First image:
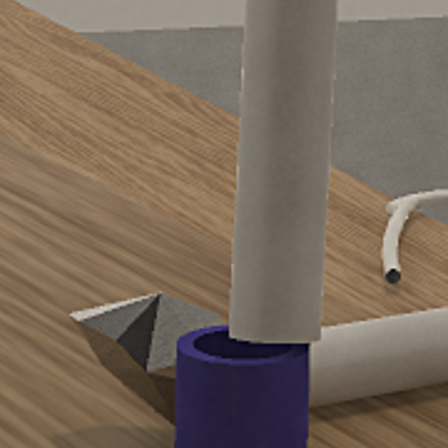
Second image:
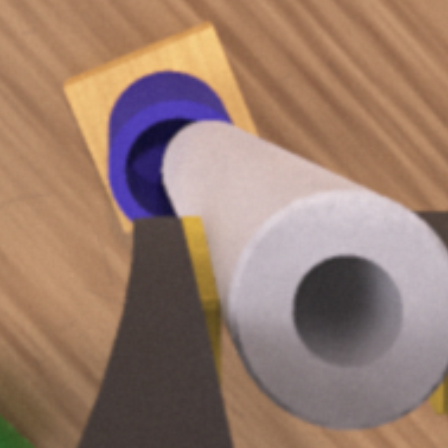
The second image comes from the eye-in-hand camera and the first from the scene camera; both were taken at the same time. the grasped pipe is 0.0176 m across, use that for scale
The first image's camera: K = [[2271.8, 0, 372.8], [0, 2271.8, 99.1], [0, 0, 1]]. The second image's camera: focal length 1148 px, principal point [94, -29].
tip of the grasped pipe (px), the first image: [274, 337]
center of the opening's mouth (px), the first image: [243, 344]
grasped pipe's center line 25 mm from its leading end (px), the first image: [281, 206]
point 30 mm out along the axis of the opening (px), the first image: [246, 191]
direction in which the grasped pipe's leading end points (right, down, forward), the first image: [-0.05, 1.00, 0.02]
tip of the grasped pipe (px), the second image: [211, 169]
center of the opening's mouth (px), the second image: [178, 170]
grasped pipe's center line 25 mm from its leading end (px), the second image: [224, 183]
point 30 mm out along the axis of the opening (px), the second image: [190, 220]
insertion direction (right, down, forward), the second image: [0.01, -0.09, 1.00]
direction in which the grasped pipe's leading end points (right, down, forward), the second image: [0.02, 0.09, 1.00]
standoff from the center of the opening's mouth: 0.17 cm
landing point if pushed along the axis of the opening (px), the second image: [210, 167]
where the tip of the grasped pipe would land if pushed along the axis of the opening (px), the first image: [274, 345]

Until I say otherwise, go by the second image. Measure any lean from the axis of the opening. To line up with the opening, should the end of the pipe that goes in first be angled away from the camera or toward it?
toward

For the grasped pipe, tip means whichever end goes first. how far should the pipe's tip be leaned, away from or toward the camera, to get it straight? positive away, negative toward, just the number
-10°

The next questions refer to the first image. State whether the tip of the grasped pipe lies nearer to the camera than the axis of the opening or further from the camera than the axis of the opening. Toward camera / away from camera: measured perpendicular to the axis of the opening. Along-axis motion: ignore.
nearer
